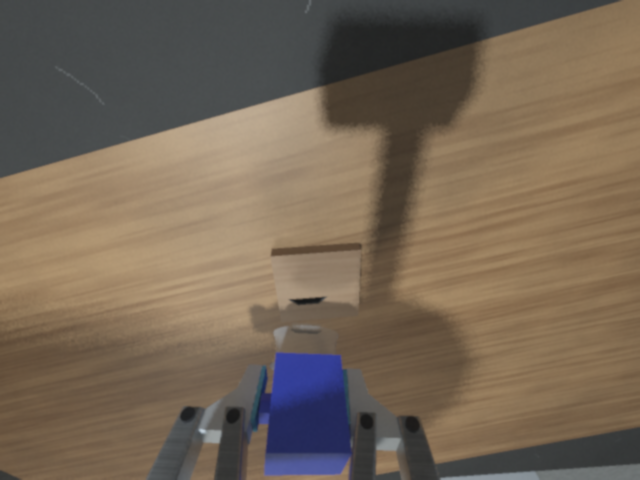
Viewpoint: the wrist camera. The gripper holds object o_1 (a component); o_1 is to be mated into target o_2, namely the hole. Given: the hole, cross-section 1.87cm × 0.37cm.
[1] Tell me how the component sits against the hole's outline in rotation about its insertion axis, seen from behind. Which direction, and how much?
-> Clockwise, 9.9 degrees
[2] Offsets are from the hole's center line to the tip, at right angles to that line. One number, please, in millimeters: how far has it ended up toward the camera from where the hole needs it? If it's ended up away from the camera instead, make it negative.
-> -1.4 mm
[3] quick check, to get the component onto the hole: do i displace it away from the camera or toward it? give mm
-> toward the camera, 1.4 mm
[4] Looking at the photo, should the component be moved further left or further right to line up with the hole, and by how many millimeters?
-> Further right, 1.3 mm
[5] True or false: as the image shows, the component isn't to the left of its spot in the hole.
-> False
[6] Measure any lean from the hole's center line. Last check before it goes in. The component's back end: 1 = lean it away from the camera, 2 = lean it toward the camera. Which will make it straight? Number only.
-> 2
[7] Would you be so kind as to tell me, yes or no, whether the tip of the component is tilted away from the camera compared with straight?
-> No
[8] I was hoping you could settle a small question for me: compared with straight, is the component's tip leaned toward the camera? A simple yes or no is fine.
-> Yes
